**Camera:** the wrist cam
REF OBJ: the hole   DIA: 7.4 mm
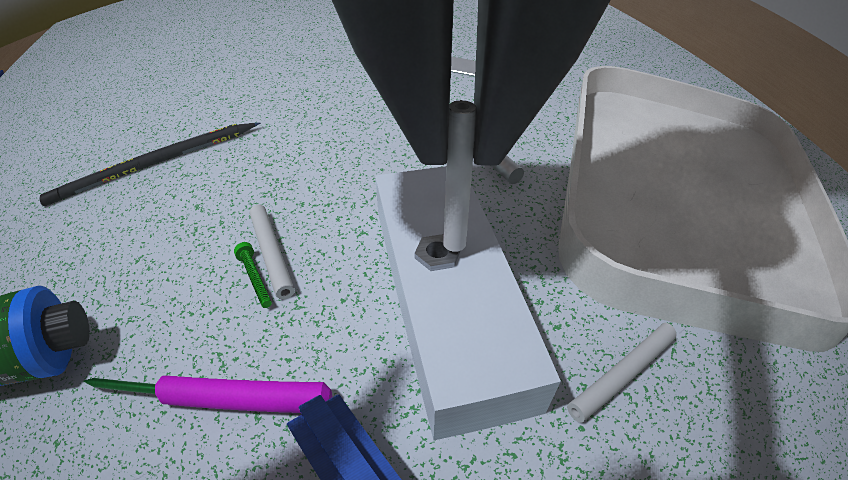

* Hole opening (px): [437, 249]
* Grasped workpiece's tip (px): [454, 243]
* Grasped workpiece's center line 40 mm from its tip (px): [461, 134]
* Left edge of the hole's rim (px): [426, 249]
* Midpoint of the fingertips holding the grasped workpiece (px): [459, 154]
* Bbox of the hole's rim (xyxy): [426, 241, 449, 258]
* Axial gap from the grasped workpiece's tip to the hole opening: 2.1 mm
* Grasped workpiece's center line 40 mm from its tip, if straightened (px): [461, 134]
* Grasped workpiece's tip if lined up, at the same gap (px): [437, 244]
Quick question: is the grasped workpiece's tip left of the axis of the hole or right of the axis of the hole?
Right
